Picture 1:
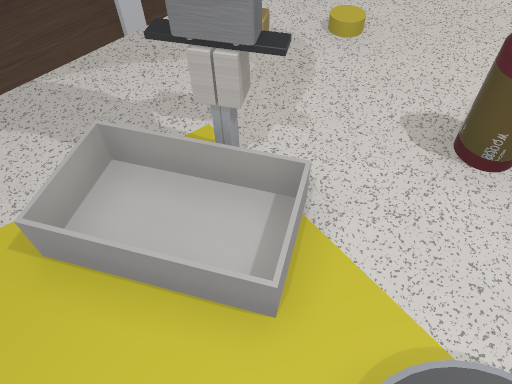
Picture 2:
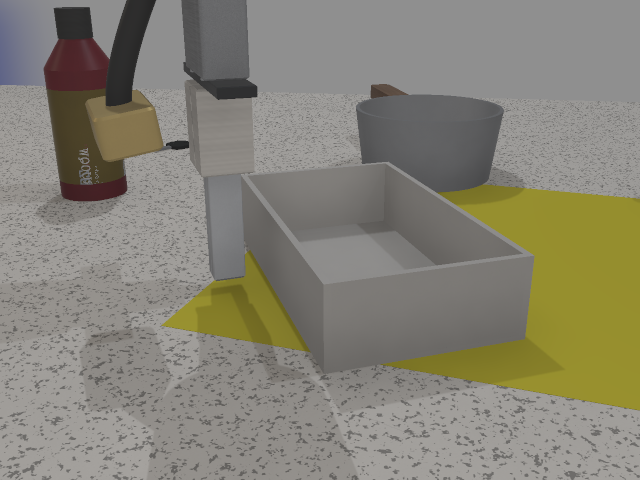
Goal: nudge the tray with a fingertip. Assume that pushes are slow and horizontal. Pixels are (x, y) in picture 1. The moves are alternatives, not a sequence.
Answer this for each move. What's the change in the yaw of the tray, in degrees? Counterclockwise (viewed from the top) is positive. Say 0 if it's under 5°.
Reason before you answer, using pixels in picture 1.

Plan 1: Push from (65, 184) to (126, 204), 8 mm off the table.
Center of mass: (177, 214)
Looking along the push, its line passes 2 mm right of the center of mass.
That leaves almost no lever to turn it.
Answer: 0

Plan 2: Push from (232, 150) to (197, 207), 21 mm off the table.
Center of mass: (177, 214)
Looking along the push, its line passes 15 mm left of the center of mass.
Pushing on the left turns it clockwise.
Answer: -9

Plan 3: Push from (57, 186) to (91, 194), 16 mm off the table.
Center of mass: (177, 214)
Looking along the push, its line passes 1 mm left of the center of mass.
That leaves almost no lever to turn it.
Answer: 0

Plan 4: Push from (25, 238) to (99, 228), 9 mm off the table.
Center of mass: (177, 214)
Looking along the push, its line passes 3 mm left of the center of mass.
That leaves almost no lever to turn it.
Answer: 0

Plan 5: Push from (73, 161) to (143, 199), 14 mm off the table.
Center of mass: (177, 214)
Looking along the push, its line passes 2 mm right of the center of mass.
That leaves almost no lever to turn it.
Answer: 0

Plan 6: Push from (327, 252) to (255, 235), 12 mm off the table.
Center of mass: (177, 214)
The line of the push goes through the center of mass.
That leaves almost no lever to turn it.
Answer: 0

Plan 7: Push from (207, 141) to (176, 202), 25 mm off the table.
Center of mass: (177, 214)
Looking along the push, its line passes 2 mm right of the center of mass.
That leaves almost no lever to turn it.
Answer: 0

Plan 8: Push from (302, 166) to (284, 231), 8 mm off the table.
Center of mass: (177, 214)
Looking along the push, its line passes 87 mm left of the center of mass.
Pushing on the left turns it clockwise.
Answer: -21
